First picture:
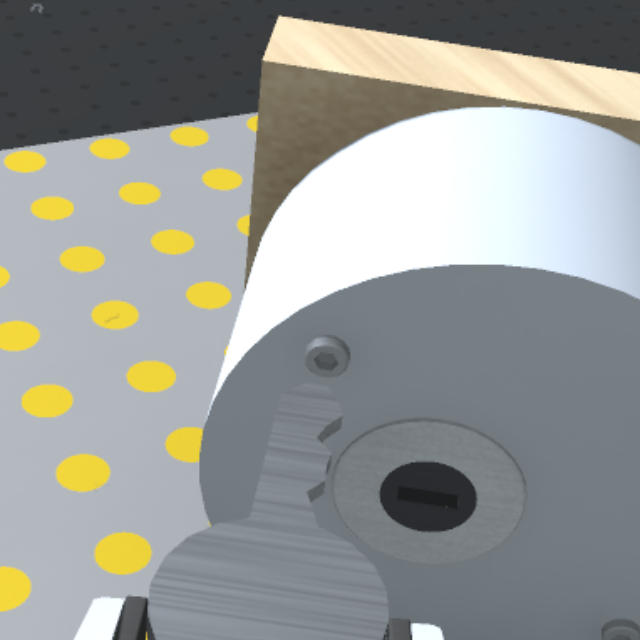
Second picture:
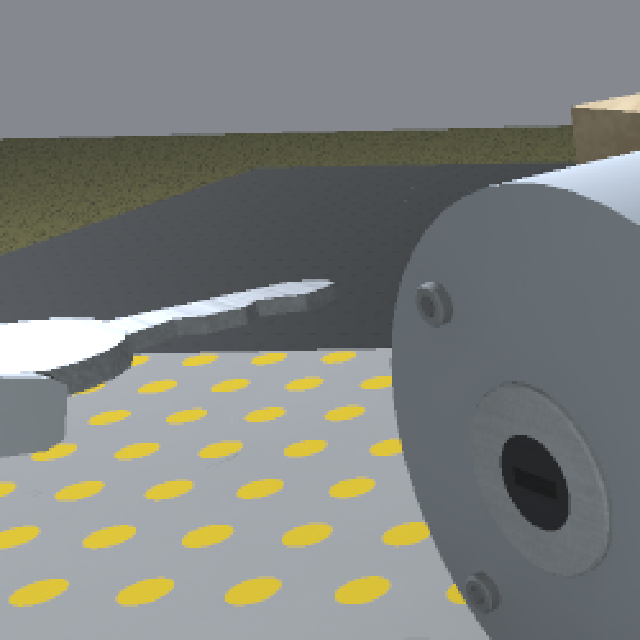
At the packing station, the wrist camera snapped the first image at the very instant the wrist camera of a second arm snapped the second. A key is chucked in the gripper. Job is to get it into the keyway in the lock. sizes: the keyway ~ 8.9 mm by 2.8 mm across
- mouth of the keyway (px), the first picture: (428, 497)
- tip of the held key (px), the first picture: (316, 390)
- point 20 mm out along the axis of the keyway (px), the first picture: (417, 602)
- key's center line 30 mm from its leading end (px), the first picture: (279, 560)
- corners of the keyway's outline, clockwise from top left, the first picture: (399, 485), (460, 495), (456, 508), (396, 499)
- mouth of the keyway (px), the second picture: (534, 483)
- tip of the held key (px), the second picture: (330, 289)
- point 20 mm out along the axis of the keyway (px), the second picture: (407, 545)
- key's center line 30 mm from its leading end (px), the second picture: (73, 347)
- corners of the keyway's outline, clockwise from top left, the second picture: (512, 466), (555, 481), (557, 500), (515, 484)
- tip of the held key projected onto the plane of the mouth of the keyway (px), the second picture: (424, 262)
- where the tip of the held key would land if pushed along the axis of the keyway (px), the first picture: (330, 322)
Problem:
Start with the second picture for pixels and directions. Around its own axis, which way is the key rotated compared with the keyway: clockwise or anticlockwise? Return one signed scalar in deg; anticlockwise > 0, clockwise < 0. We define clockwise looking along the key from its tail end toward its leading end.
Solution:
0
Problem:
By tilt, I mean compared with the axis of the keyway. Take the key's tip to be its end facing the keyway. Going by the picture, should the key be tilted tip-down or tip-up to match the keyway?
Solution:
tip-up
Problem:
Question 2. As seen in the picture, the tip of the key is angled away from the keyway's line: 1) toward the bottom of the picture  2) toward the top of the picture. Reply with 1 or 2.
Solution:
1
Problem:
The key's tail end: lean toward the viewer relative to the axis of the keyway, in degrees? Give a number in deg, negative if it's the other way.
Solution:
1
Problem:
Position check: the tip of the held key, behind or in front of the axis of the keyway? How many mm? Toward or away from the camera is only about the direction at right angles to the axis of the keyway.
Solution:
behind, 4.4 mm
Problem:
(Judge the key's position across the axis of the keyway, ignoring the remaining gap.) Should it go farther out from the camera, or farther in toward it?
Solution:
Farther in toward the camera, 4.4 mm.
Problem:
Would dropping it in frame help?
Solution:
Yes
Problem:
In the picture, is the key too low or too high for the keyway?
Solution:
It's too high in the picture.
